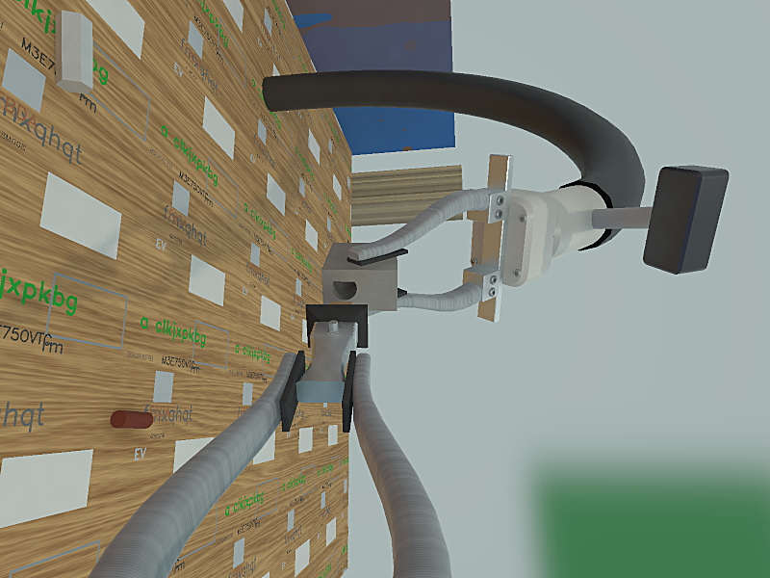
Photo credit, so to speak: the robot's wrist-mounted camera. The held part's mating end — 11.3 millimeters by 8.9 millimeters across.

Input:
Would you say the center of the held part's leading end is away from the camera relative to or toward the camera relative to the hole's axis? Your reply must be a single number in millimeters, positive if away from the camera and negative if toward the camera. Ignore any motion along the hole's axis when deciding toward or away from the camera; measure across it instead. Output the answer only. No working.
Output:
4
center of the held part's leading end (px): (341, 308)
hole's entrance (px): (344, 288)
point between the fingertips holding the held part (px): (328, 363)
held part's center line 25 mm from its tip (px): (335, 332)
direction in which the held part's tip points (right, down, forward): [0.01, -0.36, 0.93]
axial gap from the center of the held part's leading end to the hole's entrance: 14 mm
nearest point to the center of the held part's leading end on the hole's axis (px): (341, 299)
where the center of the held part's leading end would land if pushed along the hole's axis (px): (344, 296)
